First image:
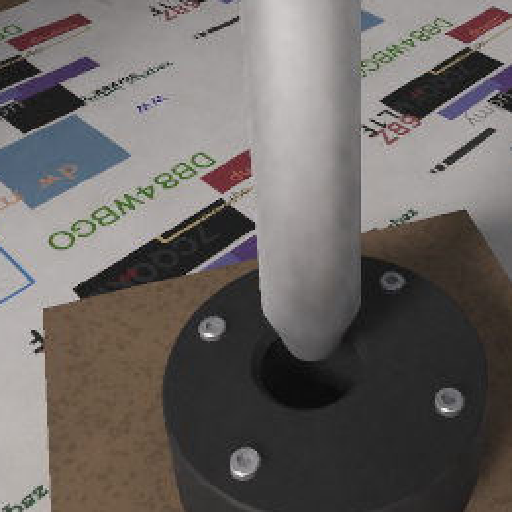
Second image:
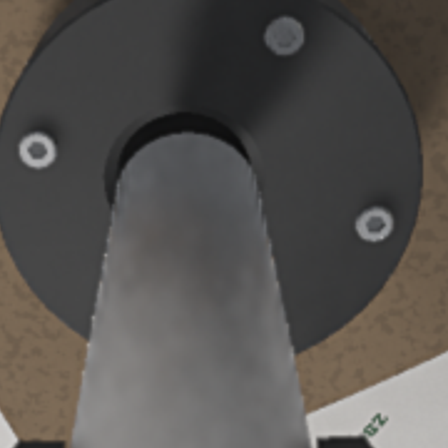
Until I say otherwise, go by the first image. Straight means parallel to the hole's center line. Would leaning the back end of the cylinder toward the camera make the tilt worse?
No

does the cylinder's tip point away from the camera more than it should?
no

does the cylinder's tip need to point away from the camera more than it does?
yes

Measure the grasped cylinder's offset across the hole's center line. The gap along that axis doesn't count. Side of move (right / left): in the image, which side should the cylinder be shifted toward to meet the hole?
Left

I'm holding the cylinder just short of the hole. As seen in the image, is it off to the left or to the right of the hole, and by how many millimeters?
To the right, 1.0 mm

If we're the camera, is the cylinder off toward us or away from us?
away from us

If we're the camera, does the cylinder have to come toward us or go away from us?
toward us

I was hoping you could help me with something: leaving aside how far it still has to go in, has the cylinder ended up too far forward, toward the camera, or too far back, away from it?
back
